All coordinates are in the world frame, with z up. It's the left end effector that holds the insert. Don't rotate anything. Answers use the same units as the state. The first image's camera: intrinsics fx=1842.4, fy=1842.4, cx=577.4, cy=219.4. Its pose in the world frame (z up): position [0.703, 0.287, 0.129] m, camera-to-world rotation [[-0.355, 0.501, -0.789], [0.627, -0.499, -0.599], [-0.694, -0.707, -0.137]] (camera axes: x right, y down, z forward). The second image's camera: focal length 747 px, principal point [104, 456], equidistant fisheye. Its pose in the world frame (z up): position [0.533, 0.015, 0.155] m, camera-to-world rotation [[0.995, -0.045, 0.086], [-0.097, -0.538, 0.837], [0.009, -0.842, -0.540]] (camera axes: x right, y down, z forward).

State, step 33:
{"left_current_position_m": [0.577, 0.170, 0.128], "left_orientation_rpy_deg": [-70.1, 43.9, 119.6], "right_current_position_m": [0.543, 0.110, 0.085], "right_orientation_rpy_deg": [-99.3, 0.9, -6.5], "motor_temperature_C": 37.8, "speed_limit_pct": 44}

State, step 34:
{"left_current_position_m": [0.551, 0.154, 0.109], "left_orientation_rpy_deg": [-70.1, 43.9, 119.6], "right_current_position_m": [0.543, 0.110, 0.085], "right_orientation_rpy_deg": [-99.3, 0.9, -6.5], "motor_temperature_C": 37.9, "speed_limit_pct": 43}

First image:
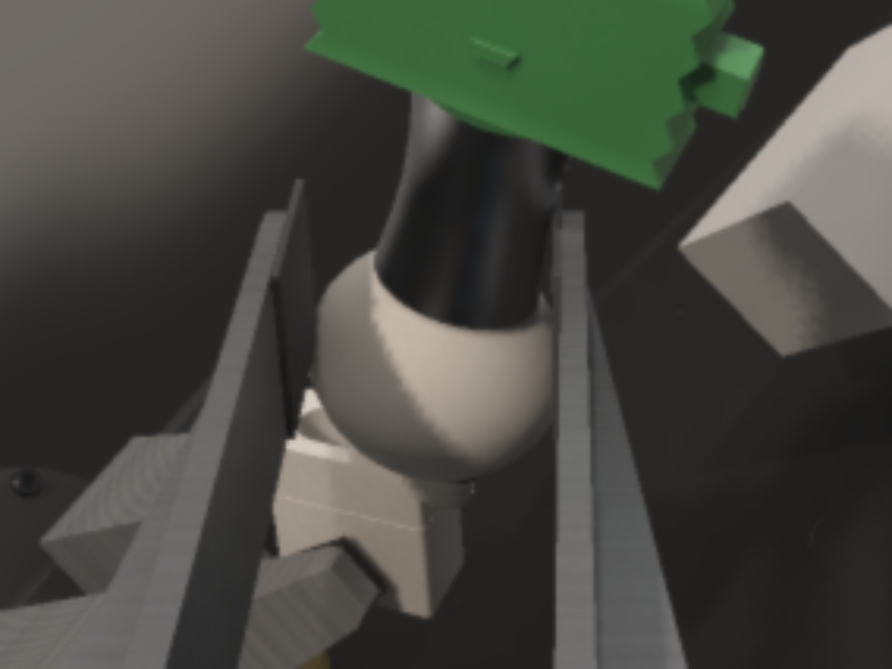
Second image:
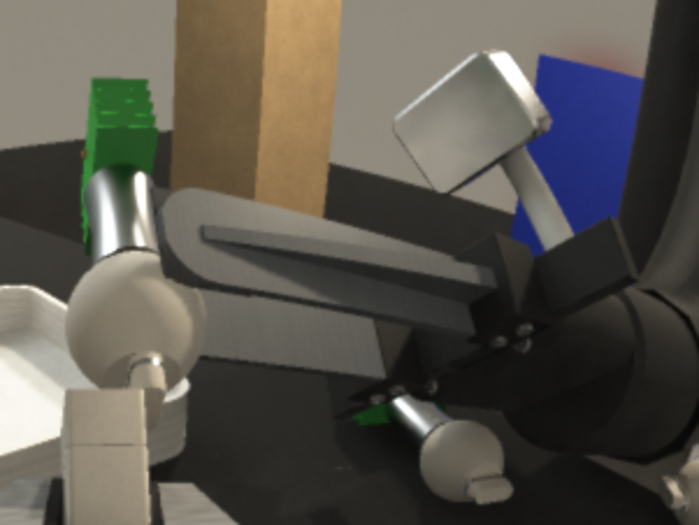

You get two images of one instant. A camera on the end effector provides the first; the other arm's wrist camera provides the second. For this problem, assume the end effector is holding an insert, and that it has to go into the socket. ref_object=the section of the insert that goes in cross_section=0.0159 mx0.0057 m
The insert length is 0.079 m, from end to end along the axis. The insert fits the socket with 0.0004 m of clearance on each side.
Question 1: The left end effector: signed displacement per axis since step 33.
[-0.026, -0.016, -0.019]

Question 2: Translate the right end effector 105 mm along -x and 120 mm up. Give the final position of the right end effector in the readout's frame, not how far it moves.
[0.438, 0.110, 0.205]

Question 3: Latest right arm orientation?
[-99.3, 0.9, -6.5]
